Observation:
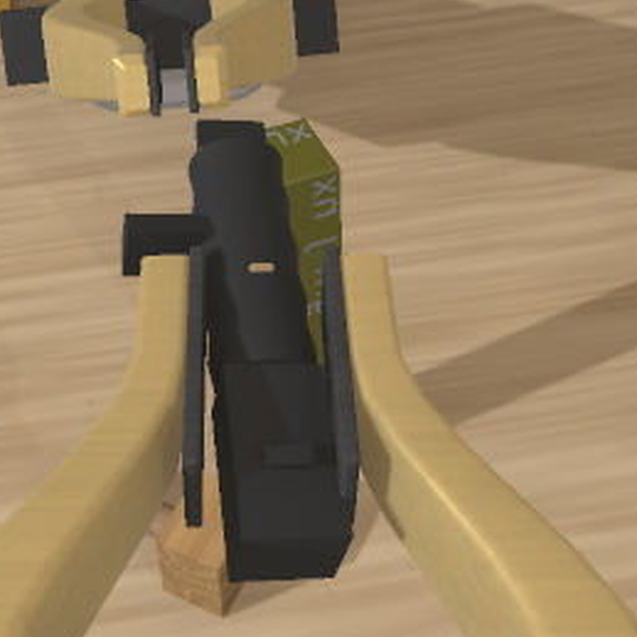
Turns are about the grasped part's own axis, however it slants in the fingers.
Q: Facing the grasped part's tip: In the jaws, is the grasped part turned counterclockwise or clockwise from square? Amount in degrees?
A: 9° counterclockwise
